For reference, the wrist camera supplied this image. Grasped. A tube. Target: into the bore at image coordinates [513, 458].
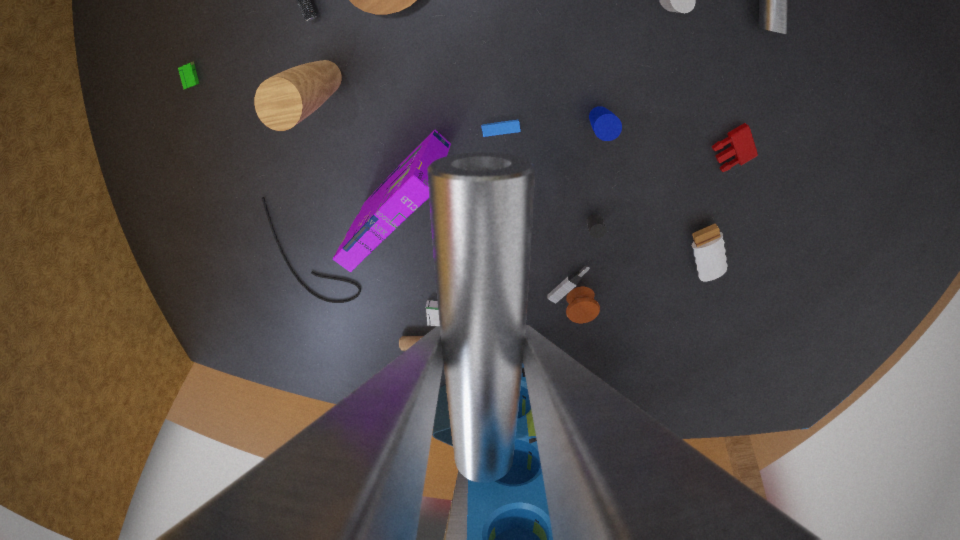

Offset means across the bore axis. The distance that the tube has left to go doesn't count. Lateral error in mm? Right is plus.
-12.5 mm

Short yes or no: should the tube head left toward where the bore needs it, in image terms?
No

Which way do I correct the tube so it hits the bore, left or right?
right

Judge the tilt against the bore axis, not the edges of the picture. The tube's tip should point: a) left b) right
b

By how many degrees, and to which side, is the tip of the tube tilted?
3° to the left

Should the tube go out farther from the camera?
Yes

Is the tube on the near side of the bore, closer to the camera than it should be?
Yes
